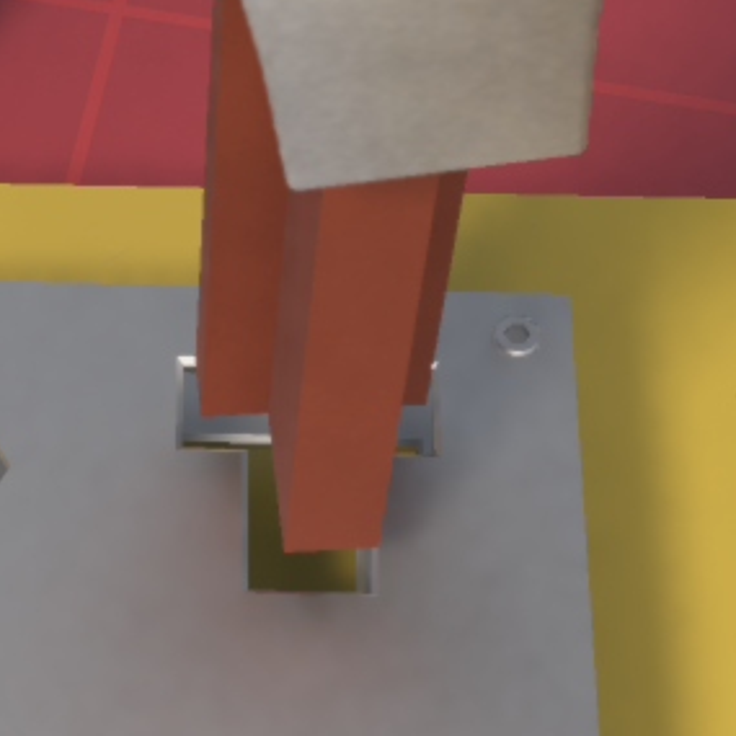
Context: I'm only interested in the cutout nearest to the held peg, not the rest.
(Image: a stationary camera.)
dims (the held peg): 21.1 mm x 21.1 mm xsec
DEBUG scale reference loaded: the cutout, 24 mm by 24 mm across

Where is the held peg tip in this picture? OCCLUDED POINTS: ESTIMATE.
(318, 450)
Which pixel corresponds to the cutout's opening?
(308, 474)
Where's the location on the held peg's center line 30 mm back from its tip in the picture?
(340, 266)
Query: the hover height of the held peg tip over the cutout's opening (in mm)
6.8 mm
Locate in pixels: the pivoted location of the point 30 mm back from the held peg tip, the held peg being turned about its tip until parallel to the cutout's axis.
(340, 279)
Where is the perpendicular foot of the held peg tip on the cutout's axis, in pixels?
(313, 439)
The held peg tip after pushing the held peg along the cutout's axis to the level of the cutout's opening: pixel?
(313, 484)
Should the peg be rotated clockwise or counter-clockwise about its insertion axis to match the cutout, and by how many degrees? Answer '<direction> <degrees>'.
clockwise 5.4
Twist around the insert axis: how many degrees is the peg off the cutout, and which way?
5.4°, counterclockwise
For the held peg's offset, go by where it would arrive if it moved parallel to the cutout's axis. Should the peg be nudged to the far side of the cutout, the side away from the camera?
Yes
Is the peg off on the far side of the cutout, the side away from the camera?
No
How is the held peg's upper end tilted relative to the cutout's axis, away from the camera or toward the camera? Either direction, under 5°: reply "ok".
ok
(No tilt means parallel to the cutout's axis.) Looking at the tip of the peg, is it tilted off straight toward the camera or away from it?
Toward
